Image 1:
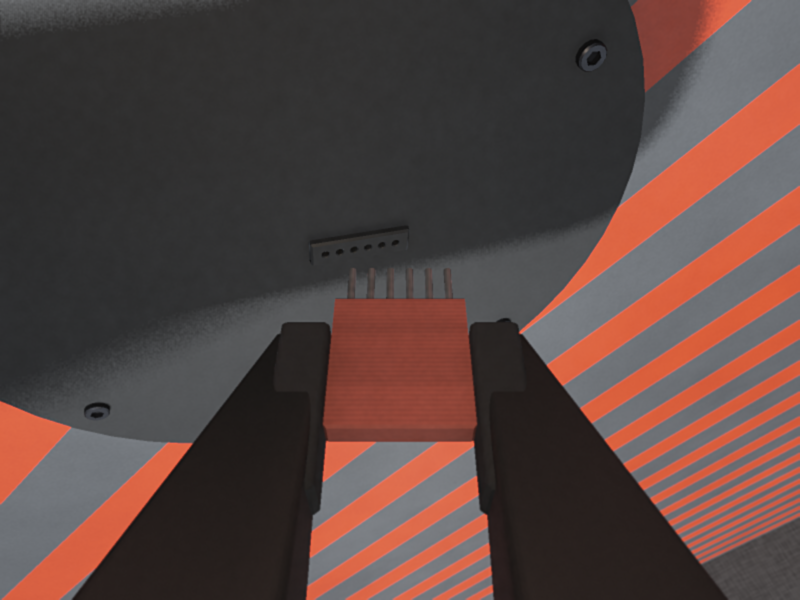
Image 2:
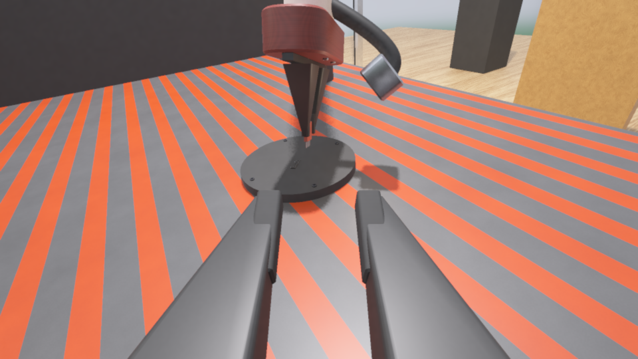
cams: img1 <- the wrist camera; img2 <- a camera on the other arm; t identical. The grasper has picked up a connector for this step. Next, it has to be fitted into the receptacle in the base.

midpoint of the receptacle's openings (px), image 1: (361, 248)
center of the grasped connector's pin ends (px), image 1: (400, 270)
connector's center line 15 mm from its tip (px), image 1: (400, 361)
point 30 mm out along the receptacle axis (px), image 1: (414, 390)
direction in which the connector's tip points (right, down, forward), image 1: [0.00, -0.75, 0.66]
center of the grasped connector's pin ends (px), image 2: (307, 146)
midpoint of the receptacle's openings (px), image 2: (295, 163)
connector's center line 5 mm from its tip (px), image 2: (307, 141)
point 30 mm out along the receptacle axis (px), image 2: (291, 137)
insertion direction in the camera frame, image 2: [0.09, 0.83, 0.55]
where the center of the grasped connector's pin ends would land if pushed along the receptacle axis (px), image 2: (310, 164)
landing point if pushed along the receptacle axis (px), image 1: (360, 176)

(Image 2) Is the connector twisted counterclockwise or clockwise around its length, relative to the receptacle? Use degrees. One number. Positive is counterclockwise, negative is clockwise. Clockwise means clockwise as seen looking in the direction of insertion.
4.1

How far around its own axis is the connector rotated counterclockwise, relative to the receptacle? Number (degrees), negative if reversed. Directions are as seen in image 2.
4.1

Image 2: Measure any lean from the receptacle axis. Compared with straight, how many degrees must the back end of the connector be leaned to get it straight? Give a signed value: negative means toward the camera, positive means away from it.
-15.7°

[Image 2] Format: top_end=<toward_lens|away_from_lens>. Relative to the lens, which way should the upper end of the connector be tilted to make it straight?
top_end=toward_lens

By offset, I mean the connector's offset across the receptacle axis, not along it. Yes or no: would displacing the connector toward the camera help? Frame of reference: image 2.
No
